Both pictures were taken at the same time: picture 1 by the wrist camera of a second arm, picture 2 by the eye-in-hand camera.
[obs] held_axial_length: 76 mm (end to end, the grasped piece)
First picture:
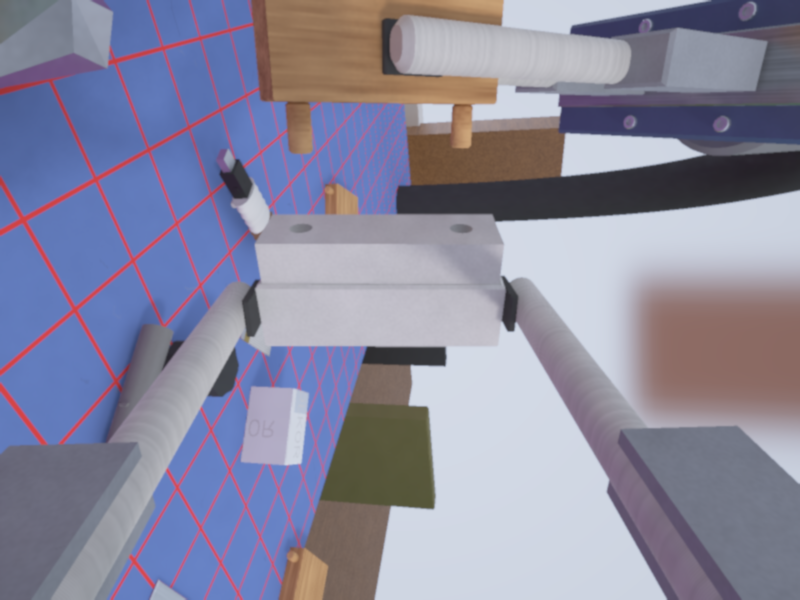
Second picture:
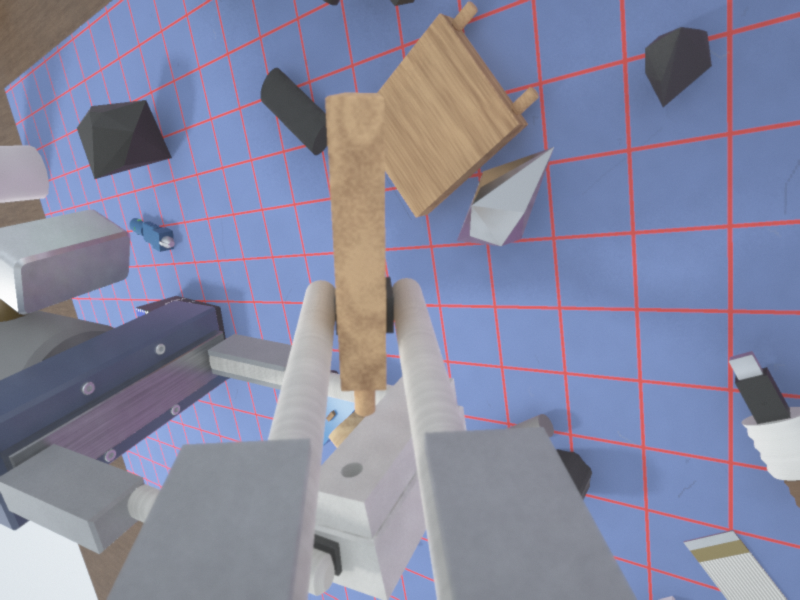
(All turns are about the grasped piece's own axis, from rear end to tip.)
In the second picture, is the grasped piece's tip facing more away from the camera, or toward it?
away
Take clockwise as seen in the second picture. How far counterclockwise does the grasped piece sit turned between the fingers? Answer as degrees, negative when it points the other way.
-1.6
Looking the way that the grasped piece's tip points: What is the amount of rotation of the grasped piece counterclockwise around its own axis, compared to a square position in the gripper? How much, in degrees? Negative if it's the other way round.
-1.6
